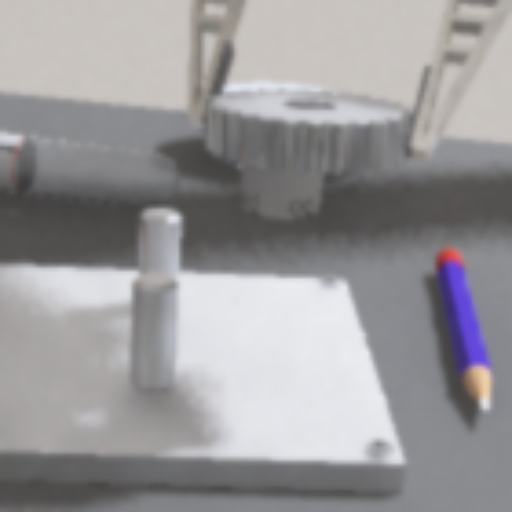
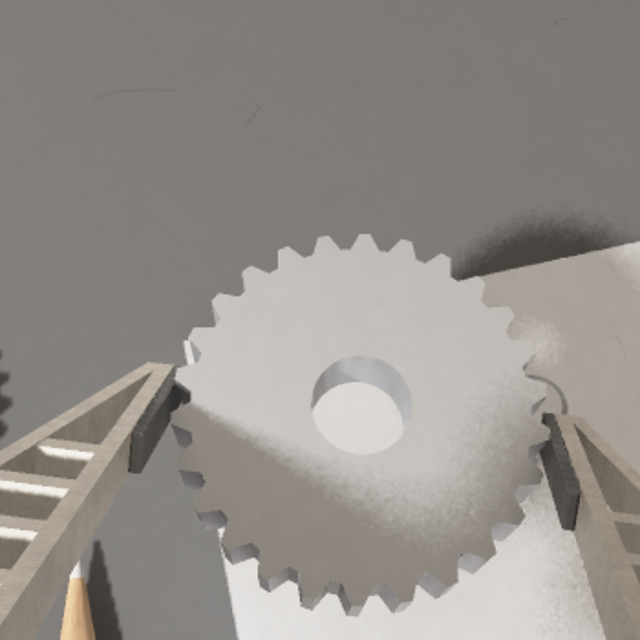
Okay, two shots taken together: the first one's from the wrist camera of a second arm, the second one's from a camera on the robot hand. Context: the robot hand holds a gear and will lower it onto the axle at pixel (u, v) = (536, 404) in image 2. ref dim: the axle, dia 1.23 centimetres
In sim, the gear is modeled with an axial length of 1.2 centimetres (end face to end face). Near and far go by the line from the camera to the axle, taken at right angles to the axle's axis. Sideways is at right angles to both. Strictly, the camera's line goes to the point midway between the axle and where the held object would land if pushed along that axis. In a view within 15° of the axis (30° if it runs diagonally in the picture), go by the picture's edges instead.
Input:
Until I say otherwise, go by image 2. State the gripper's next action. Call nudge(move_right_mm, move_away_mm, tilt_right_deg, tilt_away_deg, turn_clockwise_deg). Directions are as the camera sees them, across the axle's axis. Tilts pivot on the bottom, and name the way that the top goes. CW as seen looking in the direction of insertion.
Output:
nudge(25.9, 27.7, -2, 2, 0)
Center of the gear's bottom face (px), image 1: [307, 152]
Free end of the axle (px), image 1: [156, 278]
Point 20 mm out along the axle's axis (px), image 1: [159, 204]
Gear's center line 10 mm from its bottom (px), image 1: [309, 113]
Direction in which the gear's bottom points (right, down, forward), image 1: [-0.06, 0.94, 0.33]
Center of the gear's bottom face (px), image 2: [356, 427]
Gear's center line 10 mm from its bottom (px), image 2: [360, 408]
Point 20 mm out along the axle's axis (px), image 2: [558, 364]
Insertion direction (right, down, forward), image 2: [-0.02, 0.50, 0.86]
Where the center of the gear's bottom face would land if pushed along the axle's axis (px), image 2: [349, 487]
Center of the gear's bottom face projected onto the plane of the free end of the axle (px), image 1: [297, 276]

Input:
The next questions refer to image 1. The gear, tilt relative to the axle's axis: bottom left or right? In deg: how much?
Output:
1 degree right

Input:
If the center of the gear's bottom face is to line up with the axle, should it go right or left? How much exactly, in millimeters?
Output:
36.9 mm left

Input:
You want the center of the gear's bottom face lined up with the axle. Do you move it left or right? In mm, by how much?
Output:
36.9 mm left
